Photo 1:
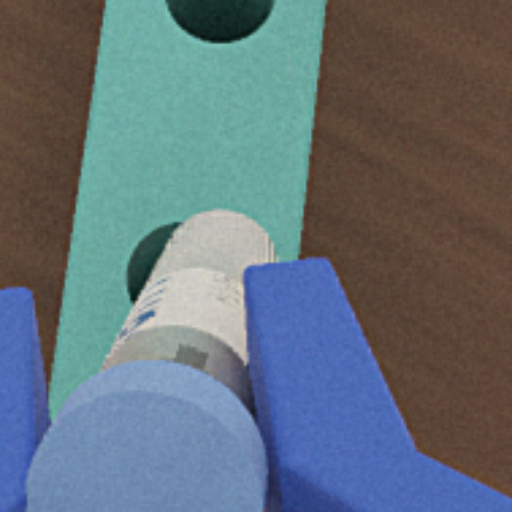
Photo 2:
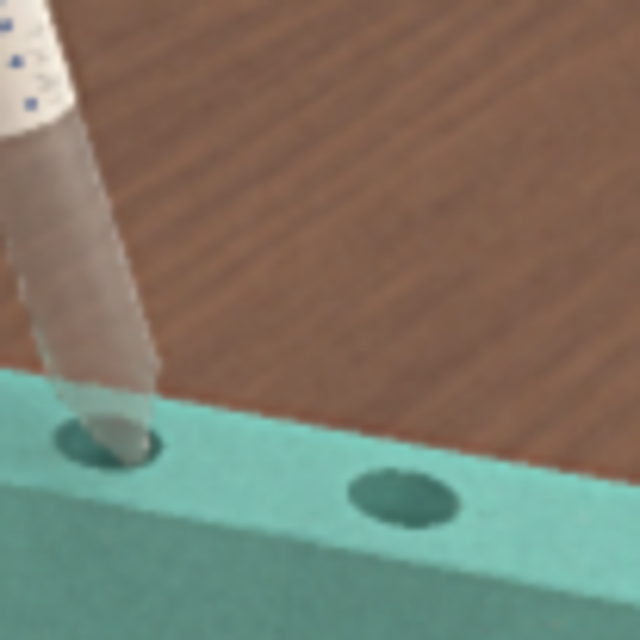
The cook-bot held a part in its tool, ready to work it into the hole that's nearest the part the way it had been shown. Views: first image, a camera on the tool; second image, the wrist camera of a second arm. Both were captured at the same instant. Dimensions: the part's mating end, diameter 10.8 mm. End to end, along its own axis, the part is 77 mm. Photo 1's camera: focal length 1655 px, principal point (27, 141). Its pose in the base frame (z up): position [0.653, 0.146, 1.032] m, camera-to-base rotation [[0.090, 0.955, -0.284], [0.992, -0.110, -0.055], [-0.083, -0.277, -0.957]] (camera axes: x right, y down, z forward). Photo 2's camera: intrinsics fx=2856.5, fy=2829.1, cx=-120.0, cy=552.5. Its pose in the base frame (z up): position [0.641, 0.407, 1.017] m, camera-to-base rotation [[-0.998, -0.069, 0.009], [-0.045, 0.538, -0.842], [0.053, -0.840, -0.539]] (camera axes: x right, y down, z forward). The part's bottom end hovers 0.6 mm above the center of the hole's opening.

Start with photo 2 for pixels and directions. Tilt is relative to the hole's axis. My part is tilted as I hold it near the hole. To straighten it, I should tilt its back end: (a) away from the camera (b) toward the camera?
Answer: b
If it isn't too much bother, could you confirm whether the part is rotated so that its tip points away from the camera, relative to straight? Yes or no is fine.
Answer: No
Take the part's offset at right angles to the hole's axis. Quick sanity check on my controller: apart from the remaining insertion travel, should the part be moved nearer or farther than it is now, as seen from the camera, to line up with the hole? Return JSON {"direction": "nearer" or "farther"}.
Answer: {"direction": "farther"}
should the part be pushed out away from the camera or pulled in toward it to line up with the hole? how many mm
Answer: pushed out away from the camera, 4.3 mm
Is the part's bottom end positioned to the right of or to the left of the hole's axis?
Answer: Right
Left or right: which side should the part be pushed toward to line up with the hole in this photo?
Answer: left
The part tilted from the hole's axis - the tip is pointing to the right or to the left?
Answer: Right
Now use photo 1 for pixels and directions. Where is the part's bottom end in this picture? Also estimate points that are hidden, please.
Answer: (226, 248)
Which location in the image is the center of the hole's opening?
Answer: (184, 278)
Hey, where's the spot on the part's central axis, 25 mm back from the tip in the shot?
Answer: (209, 301)
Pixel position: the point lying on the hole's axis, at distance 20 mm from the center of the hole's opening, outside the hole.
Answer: (185, 233)
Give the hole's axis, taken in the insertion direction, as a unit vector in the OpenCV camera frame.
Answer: [0.08, 0.28, 0.96]
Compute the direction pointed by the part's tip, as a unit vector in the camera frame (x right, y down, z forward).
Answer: [0.18, -0.12, 0.98]
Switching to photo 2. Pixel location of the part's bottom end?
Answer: (133, 460)
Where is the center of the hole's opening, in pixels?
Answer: (107, 442)
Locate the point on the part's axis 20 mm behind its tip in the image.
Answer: (76, 284)
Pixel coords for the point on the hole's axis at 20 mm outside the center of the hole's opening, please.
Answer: (127, 270)
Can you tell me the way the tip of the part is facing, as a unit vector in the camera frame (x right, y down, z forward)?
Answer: [0.32, 0.87, 0.38]
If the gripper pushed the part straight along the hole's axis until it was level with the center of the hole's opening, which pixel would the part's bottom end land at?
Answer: (133, 465)
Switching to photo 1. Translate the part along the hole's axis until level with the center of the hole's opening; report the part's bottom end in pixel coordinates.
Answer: (226, 249)
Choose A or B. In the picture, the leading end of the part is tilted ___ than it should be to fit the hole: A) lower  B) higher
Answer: B
